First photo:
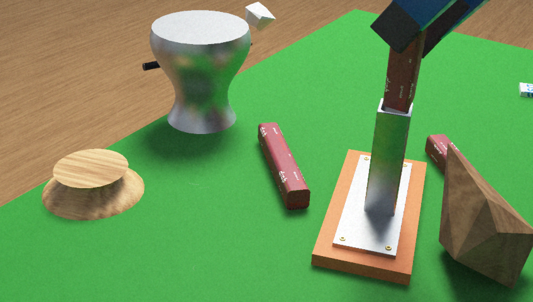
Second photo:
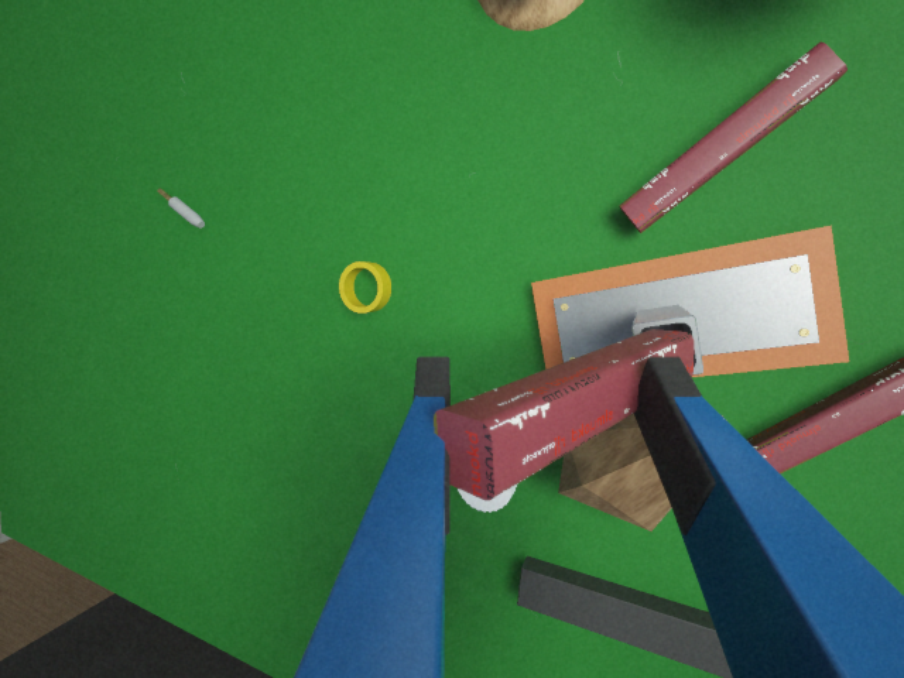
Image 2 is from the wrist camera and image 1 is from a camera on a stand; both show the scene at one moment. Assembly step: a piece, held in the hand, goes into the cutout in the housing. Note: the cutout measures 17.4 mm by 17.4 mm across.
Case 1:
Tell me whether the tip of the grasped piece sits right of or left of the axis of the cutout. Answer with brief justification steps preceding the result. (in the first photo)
Tip at (398, 99), cutout at (395, 107)
Gap along the axis ≈ 5.6 mm
Pushed straight in, it lands at (397, 107)
Its miss has a component of 2.1 px right
Scale that way ≈ 1.59 px/mm
Offset = 2.1 / 1.59 = 1.3 mm
Answer: right
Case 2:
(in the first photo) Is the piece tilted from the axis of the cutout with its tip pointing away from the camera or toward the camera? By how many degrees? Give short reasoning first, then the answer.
If it were straight, the piece would be seen about 65° from end-on
It's seen about 39° from end-on
Its back end leans 65 - 39 = 26° toward the camera, so its tip points away from the camera
Answer: away, 26°
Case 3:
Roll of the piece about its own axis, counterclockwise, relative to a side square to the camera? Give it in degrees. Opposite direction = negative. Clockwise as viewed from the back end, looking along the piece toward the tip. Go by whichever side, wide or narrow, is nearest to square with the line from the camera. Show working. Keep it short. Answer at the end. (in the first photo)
Across its tip, its midline runs from (385, 95) to (411, 103)
Square to the camera, that would run from (385, 97) to (412, 101)
So it's rolled about 12° clockwise
Answer: -12
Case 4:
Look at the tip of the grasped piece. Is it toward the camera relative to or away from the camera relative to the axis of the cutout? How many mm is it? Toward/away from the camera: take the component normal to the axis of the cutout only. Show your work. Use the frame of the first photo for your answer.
Tip at (398, 99), cutout at (395, 107)
Gap along the axis ≈ 5.6 mm
Pushed straight in, it lands at (397, 107)
Its miss has a component of 0.1 px toward the camera
Scale that way ≈ 0.69 px/mm
Offset = 0.1 / 0.69 = 0.1 mm
Answer: toward, 0.1 mm
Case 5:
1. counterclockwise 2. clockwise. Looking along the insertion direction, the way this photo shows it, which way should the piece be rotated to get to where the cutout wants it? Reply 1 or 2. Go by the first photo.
1
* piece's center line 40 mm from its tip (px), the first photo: (405, 56)
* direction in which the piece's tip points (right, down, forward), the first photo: [0.07, 0.57, 0.82]
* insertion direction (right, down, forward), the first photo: [-0.03, 0.86, 0.51]
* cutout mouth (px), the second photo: (667, 348)
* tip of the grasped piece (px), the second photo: (668, 354)
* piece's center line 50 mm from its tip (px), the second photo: (592, 391)
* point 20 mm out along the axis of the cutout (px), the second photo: (669, 357)
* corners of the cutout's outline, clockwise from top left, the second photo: (637, 328), (690, 320), (697, 369), (644, 375)
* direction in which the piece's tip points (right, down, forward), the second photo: [0.72, -0.18, 0.67]
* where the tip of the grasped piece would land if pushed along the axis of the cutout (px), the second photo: (667, 352)
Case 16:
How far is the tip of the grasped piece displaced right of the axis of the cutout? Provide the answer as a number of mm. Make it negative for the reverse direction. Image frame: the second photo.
0.2
